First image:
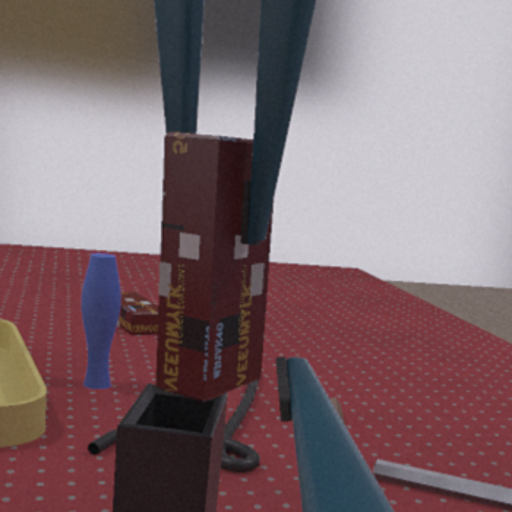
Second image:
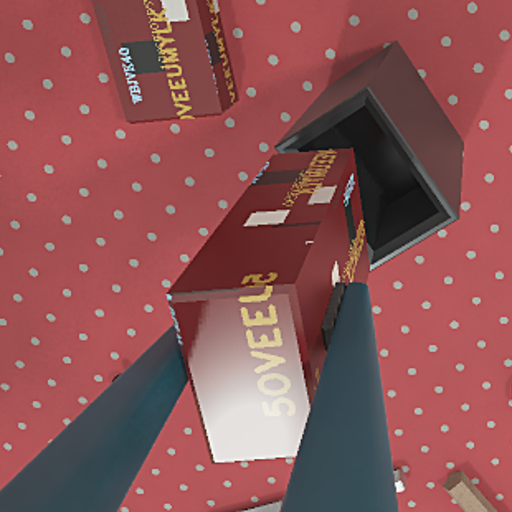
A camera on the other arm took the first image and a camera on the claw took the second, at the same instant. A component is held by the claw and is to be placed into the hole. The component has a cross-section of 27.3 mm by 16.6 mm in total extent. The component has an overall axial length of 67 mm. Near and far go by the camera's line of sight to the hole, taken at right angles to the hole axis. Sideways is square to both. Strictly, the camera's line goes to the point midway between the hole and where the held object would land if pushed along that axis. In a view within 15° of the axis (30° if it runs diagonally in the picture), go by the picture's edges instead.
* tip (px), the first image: (210, 384)
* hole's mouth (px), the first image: (177, 407)
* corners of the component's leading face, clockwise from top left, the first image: (160, 389), (215, 370), (256, 380), (204, 401)
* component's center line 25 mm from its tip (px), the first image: (214, 297)
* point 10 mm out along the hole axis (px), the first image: (179, 374)
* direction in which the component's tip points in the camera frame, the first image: [-0.08, 0.96, 0.26]
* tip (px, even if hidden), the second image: (323, 211)
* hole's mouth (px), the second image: (368, 184)
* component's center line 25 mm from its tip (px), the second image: (303, 257)
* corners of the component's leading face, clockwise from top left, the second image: (279, 157), (349, 151), (365, 262), (299, 267)
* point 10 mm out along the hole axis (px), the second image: (362, 199)
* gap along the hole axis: 8.6 mm
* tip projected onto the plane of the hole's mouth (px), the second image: (330, 198)
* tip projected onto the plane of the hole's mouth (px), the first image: (207, 413)
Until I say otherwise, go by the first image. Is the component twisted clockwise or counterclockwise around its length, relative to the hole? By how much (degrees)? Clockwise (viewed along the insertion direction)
28° clockwise
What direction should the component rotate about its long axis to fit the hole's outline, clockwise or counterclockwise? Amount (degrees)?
28° counterclockwise
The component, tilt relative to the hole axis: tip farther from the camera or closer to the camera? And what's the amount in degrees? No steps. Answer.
1° closer
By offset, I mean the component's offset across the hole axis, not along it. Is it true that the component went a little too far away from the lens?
No
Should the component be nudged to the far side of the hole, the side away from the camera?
Yes
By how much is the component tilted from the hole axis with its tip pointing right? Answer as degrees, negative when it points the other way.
2
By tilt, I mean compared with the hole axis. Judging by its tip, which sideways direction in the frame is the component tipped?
Right
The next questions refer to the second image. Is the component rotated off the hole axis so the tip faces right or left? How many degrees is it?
1° left
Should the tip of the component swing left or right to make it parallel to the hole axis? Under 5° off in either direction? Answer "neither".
neither
